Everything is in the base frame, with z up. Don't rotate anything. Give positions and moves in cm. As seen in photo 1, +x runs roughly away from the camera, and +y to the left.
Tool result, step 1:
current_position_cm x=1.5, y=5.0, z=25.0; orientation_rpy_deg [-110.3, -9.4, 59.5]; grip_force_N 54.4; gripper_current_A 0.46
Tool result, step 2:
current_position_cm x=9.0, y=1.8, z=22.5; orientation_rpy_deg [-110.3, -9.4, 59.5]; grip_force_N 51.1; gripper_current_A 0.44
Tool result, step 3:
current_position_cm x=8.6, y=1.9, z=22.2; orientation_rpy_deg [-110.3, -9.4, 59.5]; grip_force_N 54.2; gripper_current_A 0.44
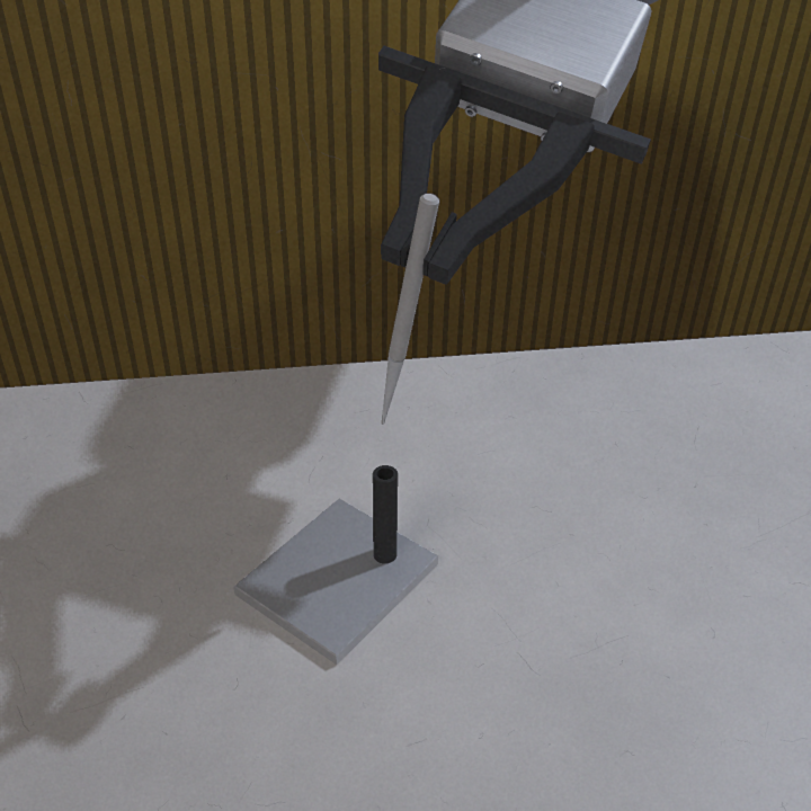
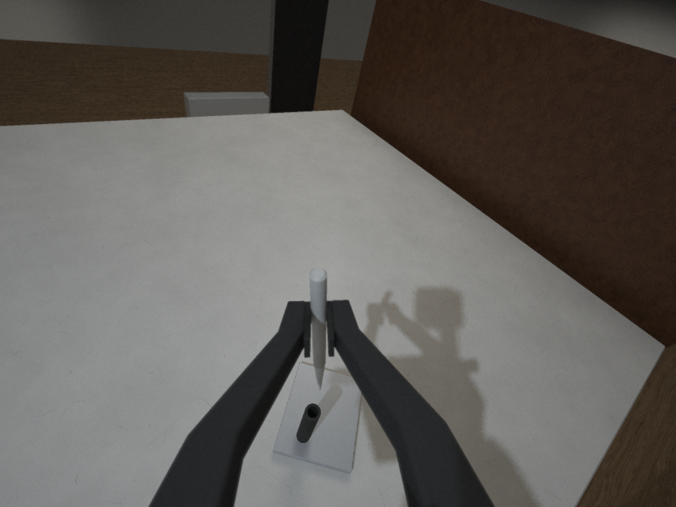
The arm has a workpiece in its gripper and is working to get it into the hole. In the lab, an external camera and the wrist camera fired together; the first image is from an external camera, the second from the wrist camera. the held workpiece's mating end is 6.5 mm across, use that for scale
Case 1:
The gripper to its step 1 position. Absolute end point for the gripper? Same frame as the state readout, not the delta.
x=1.5, y=5.0, z=25.0
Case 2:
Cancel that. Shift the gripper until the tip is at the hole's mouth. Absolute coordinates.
x=8.9, y=1.8, z=19.1
